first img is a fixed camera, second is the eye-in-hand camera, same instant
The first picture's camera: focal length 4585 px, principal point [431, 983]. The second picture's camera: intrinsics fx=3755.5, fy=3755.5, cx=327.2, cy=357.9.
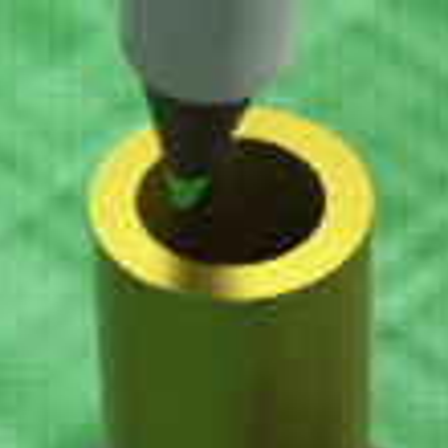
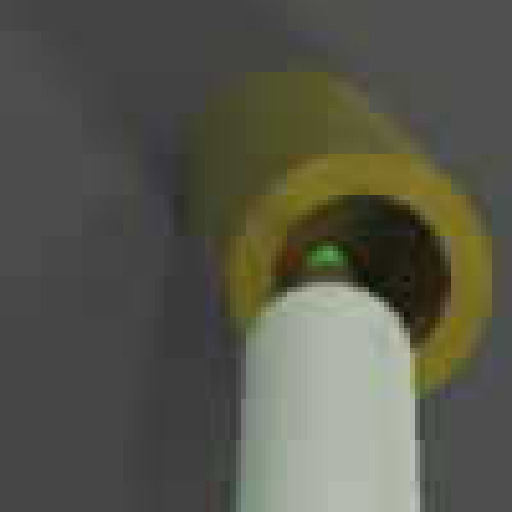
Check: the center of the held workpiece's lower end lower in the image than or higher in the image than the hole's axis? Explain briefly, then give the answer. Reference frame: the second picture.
Leading end at [327, 255], hole at [361, 281]
Gap along the axis ≈ 0.3 mm
Pushed straight in, it lands at [327, 255]
Its miss has a component of 26.6 px up in the image
Scale that way ≈ 13.85 px/mm
Offset = 26.6 / 13.85 = 1.9 mm
=> higher
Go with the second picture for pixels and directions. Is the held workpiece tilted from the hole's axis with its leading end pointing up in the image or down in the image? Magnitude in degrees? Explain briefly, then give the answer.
Leading end at [327, 255]
30 mm back along its center line: [327, 431]
If it were straight, that would be at [372, 325]
The difference has a component of 107.4 px down in the image
At about 15.45 px/mm, that's 107.4 / 15.45 = 7.0 mm
Its tail end leans asin(7.0 / 30) = 13° that way, so its leading end points up in the image
=> up, 13°
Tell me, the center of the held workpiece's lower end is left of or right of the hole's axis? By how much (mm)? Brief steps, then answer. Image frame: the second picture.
Leading end at [327, 255], hole at [361, 281]
Gap along the axis ≈ 0.3 mm
Pushed straight in, it lands at [327, 255]
Its miss has a component of 34.2 px left
Scale that way ≈ 13.94 px/mm
Offset = 34.2 / 13.94 = 2.5 mm
=> left, 2.5 mm
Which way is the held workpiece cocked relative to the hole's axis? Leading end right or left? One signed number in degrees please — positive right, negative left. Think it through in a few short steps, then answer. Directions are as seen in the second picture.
Leading end at [327, 255]
30 mm back along its center line: [327, 431]
If it were straight, that would be at [372, 325]
The difference has a component of 43.5 px left
At about 15.63 px/mm, that's 43.5 / 15.63 = 2.8 mm
Its tail end leans asin(2.8 / 30) = 5° that way, so its leading end points right
=> +5
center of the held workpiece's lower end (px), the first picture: [184, 201]
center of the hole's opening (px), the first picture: [230, 200]
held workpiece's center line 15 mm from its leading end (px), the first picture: [200, 66]
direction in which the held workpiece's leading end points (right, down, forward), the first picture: [-0.12, 0.42, 0.90]
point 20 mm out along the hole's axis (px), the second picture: [392, 328]
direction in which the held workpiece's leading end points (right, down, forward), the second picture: [0.00, -0.40, 0.92]
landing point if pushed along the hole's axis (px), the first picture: [184, 204]
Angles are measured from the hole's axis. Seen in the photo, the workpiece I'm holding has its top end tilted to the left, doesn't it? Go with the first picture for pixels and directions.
No
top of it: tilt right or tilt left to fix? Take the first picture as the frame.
left
